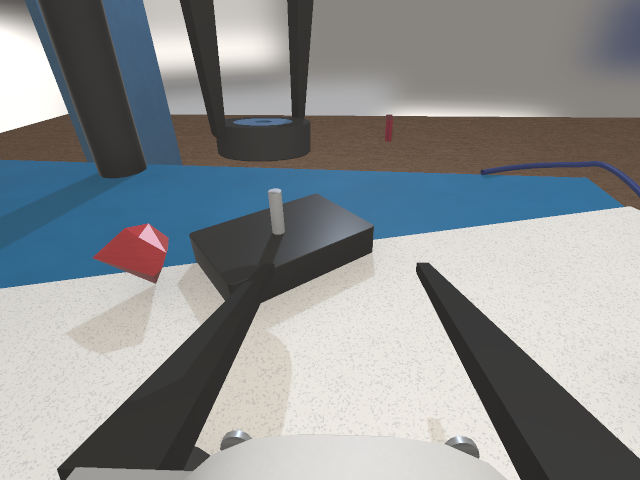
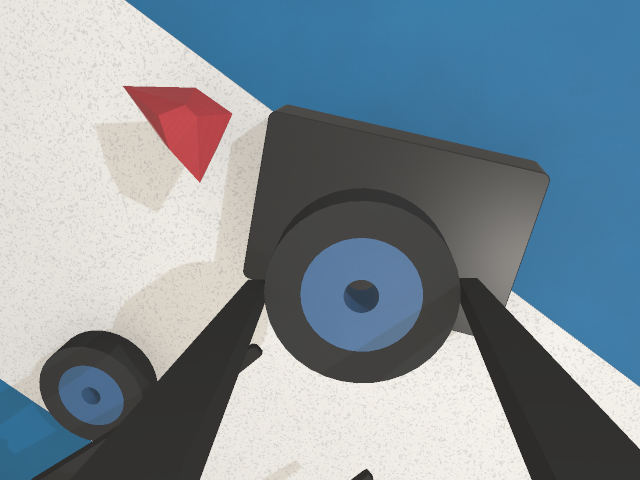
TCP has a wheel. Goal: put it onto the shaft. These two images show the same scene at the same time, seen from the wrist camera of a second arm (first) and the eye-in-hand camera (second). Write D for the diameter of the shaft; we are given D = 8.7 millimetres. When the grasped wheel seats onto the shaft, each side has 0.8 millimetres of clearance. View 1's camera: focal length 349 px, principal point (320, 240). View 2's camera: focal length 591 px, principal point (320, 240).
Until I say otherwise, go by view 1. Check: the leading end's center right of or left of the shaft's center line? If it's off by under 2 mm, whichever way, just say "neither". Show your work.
Leading end at (265, 151), shaft at (274, 191)
Gap along the axis ≈ 25.7 mm
Pushed straight on, it lands at (269, 190)
Its miss has a component of 5.0 px left
Scale that way ≈ 1.54 px/mm
Offset = 5.0 / 1.54 = 3.2 mm
Answer: left
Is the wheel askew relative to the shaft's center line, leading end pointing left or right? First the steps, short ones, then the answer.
Leading end at (265, 151)
10 mm back along its center line: (264, 134)
If it were straight, that would be at (263, 135)
The difference has a component of 0.8 px right
At about 1.67 px/mm, that's 0.8 / 1.67 = 0.5 mm
Its back end leans asin(0.5 / 10) = 3° that way, so its leading end points left
Answer: left
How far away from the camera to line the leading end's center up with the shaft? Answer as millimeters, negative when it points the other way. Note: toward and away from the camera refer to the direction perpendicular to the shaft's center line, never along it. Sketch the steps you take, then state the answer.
View 1: leading end at (265, 151), shaft at (274, 191)
View 2: leading end at (361, 275), shaft at (371, 256)
Let g be the gap along the axis, d the offset away from view 1's camera, and s the offset to the right in view 1
s ≈ -3.3 mm
In view 1 it looks 24.5 mm out along the axis: 0.92 g + 0.39 d = 24.5
In view 2 it looks 6.3 mm out along the axis: 0.37 g - 0.82 d + 0.43 s = 6.3
Solving: g = 25.7 mm, d = 2.2 mm
Answer: -2.2
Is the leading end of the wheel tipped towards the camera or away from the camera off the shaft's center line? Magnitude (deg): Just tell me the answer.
towards, 6 deg
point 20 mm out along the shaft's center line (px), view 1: (271, 161)
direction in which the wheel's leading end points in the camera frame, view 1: [0.00, 0.90, 0.43]
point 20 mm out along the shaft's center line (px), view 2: (366, 279)
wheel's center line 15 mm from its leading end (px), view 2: (361, 292)
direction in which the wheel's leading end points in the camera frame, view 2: [0.06, -0.29, 0.95]
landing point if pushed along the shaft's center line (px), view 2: (368, 246)
